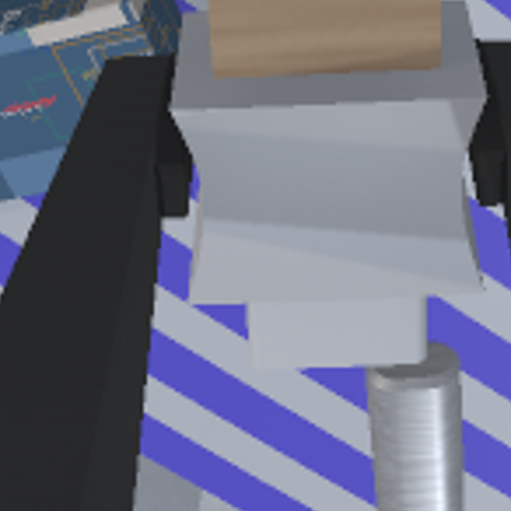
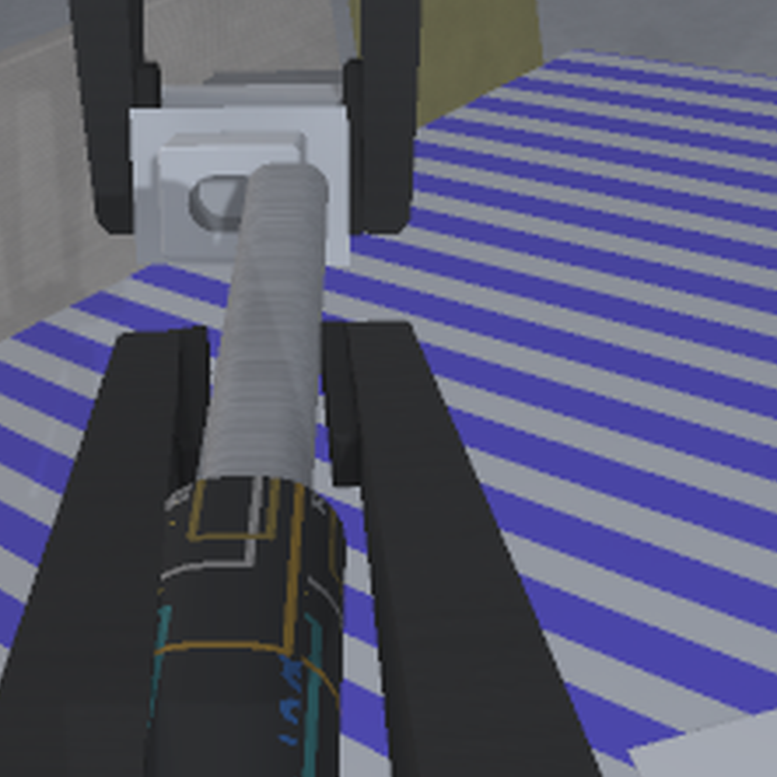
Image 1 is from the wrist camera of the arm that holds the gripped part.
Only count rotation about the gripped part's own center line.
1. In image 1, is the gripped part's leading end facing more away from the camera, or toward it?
Away

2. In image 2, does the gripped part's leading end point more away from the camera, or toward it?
Toward
